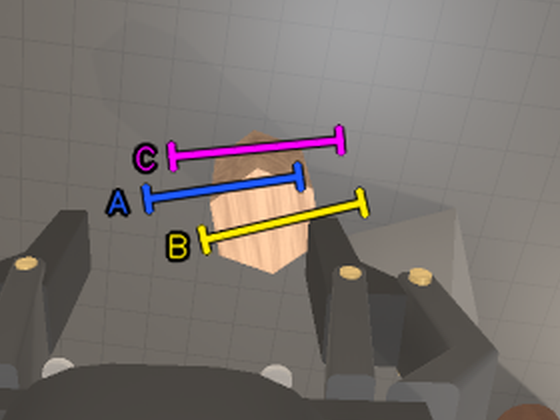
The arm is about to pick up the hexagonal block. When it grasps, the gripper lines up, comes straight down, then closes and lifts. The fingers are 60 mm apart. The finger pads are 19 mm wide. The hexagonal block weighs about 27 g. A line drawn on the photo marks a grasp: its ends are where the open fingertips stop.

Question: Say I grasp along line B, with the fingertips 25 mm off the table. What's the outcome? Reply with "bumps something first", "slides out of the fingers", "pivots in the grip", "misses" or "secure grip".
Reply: secure grip
